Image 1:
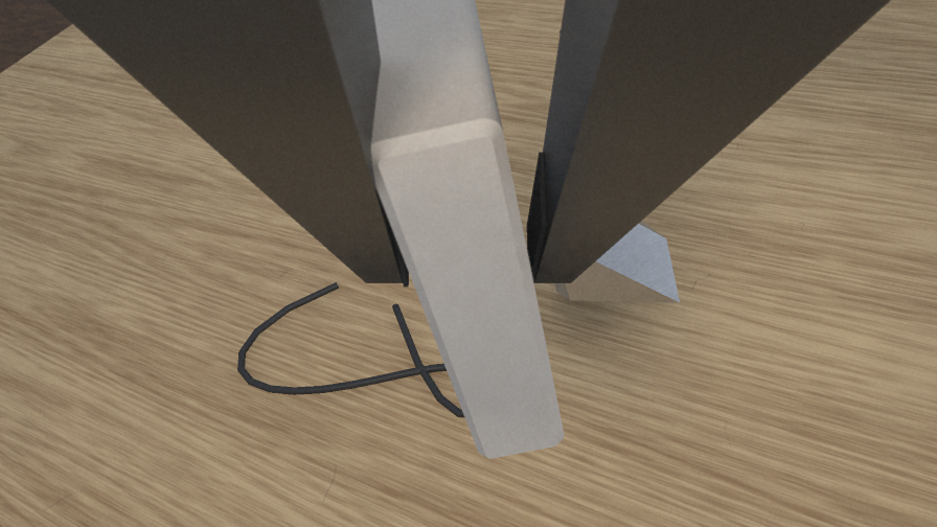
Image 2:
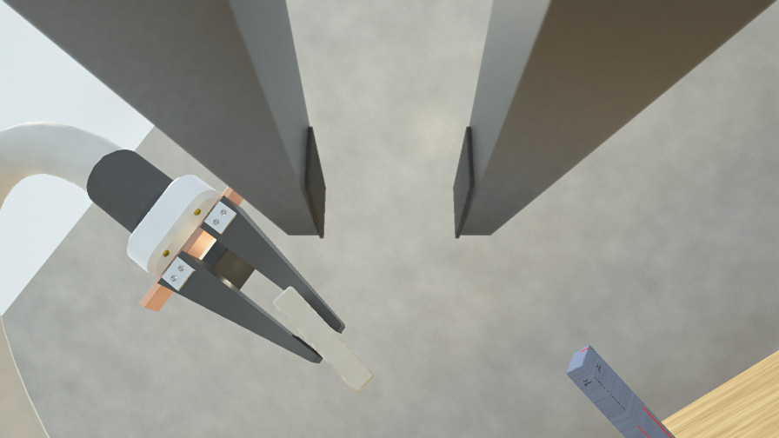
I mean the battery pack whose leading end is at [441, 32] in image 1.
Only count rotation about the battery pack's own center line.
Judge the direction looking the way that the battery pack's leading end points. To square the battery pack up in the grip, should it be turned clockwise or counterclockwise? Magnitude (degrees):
11° clockwise
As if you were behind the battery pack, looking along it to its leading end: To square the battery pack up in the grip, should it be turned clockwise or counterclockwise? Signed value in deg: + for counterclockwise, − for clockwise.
-11
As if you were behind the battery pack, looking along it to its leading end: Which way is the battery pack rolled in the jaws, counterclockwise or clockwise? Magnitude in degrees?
11° counterclockwise
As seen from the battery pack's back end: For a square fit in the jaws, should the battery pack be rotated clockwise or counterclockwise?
Clockwise
